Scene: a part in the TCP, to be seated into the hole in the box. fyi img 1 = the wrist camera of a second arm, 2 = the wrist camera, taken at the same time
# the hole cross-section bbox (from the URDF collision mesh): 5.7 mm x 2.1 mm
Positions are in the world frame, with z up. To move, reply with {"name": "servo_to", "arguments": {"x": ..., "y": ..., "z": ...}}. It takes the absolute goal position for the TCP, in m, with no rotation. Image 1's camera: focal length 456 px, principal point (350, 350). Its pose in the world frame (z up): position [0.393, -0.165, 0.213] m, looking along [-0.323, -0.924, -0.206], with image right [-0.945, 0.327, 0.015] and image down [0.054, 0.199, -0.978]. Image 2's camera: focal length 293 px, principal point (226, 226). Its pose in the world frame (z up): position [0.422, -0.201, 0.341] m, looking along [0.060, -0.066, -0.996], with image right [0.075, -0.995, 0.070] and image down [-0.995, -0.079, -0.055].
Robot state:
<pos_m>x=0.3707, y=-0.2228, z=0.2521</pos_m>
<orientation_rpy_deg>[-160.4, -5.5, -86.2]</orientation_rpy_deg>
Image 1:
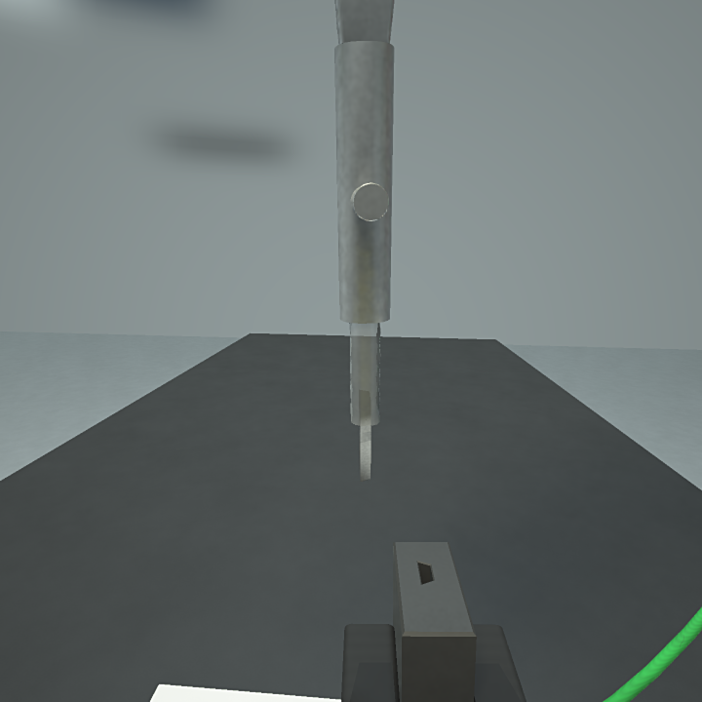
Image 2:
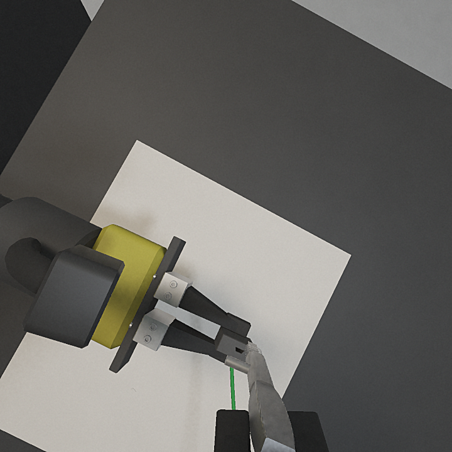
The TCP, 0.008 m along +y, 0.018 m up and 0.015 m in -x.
{"name": "servo_to", "arguments": {"x": 0.3557, "y": -0.2148, "z": 0.2701}}
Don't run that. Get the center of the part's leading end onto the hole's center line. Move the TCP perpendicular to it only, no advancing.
{"name": "servo_to", "arguments": {"x": 0.3611, "y": -0.2191, "z": 0.2525}}
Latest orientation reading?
[-160.4, -5.5, -86.2]
